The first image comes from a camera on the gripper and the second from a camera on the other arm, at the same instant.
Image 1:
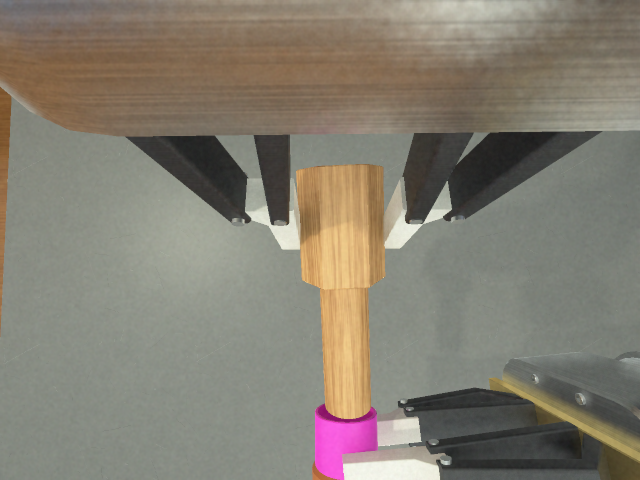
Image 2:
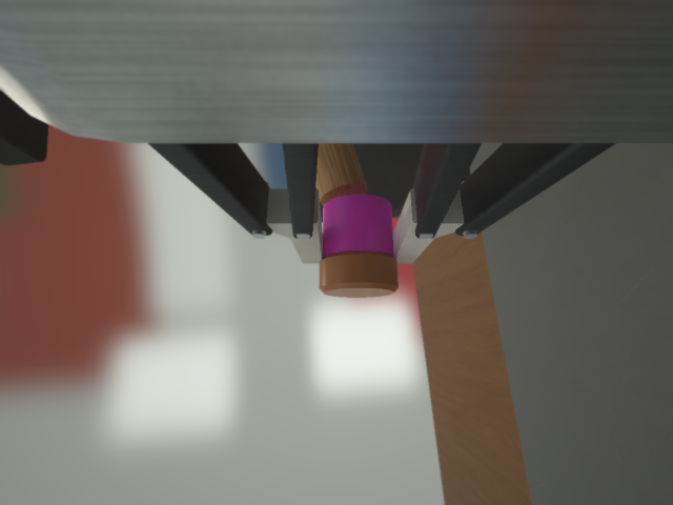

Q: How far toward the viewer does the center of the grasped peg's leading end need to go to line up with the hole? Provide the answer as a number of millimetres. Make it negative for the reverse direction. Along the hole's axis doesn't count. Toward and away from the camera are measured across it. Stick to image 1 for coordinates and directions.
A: -6.0
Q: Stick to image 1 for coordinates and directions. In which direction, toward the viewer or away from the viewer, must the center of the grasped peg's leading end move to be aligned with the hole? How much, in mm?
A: Away, 6.0 mm
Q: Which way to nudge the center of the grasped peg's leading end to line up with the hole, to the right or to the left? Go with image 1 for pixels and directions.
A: Left
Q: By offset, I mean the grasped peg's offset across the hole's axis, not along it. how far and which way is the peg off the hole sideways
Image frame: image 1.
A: 1.3 mm right
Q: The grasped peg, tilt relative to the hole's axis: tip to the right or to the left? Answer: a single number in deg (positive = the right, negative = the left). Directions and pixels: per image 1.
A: +1
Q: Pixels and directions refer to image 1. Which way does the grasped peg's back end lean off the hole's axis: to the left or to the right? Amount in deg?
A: Left, 1°
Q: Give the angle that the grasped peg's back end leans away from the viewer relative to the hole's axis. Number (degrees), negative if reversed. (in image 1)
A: -16
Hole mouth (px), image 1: (345, 410)
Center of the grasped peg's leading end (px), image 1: (348, 403)
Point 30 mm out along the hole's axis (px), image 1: (344, 350)
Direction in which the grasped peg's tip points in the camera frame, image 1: [0.04, 0.99, 0.13]
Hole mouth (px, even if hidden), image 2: (357, 207)
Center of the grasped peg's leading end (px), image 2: (344, 196)
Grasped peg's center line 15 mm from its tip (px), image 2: (335, 168)
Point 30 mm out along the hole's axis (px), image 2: (356, 149)
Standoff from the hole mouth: 5.3 mm
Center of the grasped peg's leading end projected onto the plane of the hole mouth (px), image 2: (344, 206)
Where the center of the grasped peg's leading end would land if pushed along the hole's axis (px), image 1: (348, 415)
